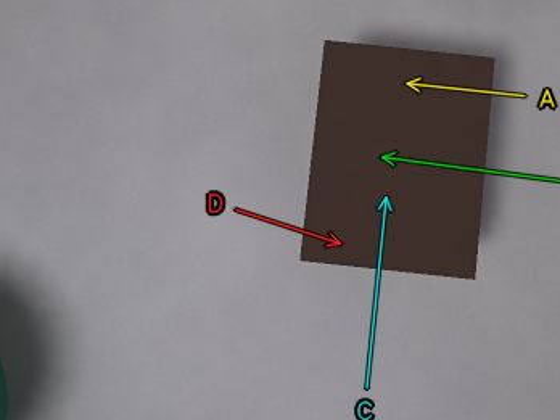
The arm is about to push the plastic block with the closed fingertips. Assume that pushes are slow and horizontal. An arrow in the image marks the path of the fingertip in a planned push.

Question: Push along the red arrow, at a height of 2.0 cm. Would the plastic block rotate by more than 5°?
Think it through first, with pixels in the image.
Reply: The push goes from (235, 209) to (340, 243).
In the image, it goes mostly right.
The center of mass is at (394, 159).
The push's line passes below the center of mass.
Pushing right, below the center of mass, turns it counterclockwise.
Answer: Yes
